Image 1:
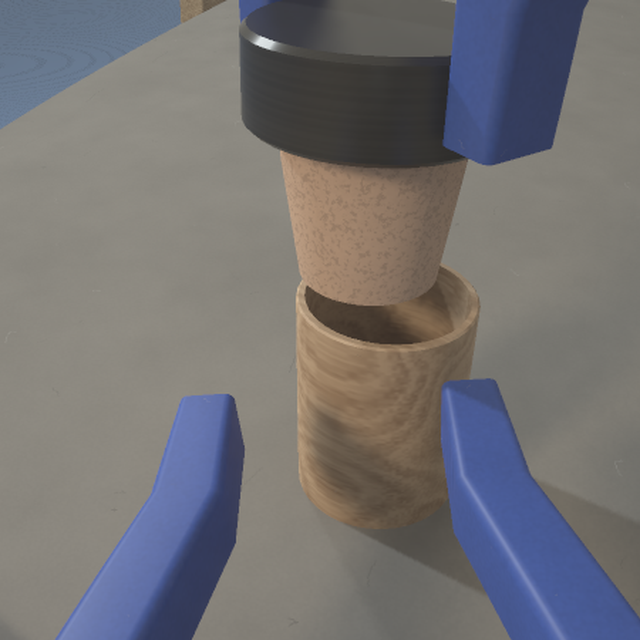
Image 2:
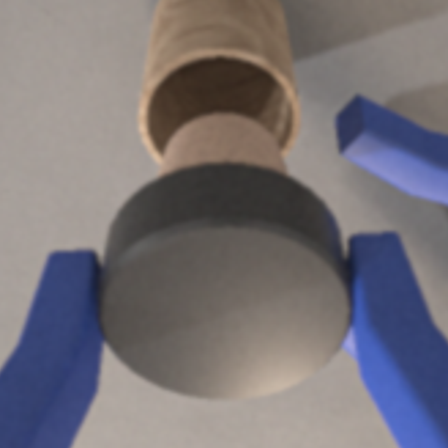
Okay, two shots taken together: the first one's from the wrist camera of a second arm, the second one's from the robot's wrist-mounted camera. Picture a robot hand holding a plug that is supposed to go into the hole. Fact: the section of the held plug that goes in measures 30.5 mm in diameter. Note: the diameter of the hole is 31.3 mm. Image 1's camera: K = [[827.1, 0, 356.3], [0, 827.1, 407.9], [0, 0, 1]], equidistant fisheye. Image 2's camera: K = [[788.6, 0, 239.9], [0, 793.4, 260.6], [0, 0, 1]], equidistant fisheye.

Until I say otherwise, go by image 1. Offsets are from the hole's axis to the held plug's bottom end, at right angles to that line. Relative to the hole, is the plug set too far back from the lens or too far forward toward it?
Too far forward toward the lens, 3.8 mm.

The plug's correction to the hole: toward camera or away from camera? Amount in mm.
Away from camera, 3.8 mm.

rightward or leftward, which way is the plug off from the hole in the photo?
leftward

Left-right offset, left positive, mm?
4.0 mm

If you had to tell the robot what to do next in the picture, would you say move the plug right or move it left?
I'd say move it right.
